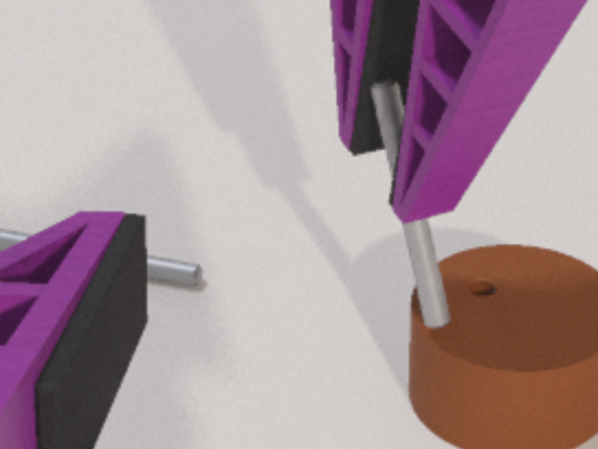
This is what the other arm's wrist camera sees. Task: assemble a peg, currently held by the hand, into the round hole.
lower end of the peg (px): x=438, y=324
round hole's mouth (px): x=481, y=286
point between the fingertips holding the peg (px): x=395, y=174
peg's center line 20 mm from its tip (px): x=416, y=228
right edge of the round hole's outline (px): x=495, y=287
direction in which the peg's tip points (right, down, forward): [0.19, 0.92, 0.36]
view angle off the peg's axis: 68 degrees
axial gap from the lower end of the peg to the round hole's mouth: 2.1 mm
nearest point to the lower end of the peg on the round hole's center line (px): x=482, y=278
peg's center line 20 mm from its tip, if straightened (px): x=441, y=239
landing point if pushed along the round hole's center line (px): x=438, y=333
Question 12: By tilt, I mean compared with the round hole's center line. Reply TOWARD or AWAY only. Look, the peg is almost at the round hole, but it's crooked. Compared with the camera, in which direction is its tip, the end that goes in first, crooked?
TOWARD
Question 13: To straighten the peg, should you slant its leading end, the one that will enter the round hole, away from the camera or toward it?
away
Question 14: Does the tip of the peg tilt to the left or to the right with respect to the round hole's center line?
right
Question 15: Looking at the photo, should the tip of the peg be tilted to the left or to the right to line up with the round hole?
To the left.
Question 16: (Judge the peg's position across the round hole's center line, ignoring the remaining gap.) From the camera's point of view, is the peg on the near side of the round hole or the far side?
The near side.
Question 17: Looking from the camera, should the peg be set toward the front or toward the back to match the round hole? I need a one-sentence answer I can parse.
It should be set toward the back.
